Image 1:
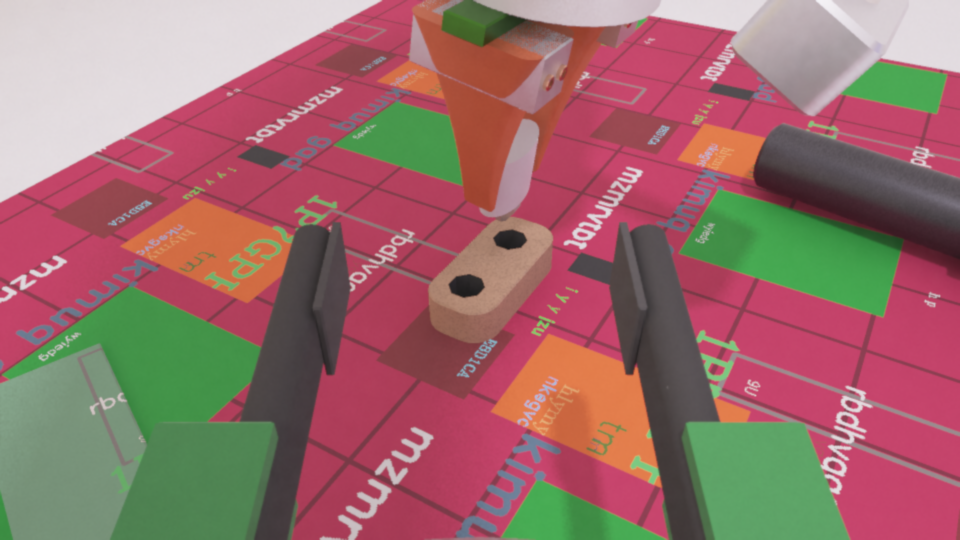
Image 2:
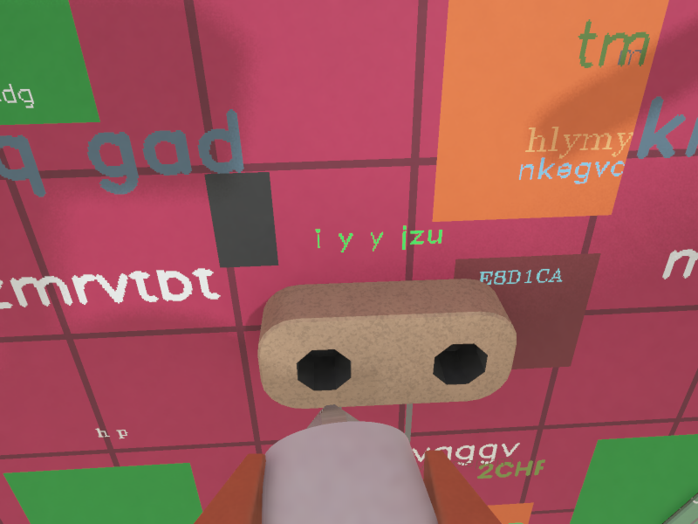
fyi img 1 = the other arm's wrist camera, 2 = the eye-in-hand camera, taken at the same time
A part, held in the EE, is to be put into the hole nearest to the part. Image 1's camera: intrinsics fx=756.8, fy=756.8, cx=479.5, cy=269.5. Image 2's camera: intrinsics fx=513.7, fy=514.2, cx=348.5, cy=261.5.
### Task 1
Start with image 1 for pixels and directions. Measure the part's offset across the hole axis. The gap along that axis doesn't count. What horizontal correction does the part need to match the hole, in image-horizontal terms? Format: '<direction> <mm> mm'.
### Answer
right 3.4 mm

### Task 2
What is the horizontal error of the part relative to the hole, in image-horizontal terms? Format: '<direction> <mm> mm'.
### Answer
left 3.4 mm

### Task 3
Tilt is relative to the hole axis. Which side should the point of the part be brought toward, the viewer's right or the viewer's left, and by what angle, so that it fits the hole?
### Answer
The viewer's right, 6°

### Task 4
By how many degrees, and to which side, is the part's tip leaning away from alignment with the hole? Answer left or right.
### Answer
6 degrees, left

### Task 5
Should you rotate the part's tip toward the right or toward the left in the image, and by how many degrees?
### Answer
Toward the right, 6°

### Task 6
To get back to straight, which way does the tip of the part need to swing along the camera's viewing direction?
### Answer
Toward the camera

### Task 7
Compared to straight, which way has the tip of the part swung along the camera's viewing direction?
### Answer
Away from the camera

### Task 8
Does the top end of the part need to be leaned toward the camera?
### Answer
No
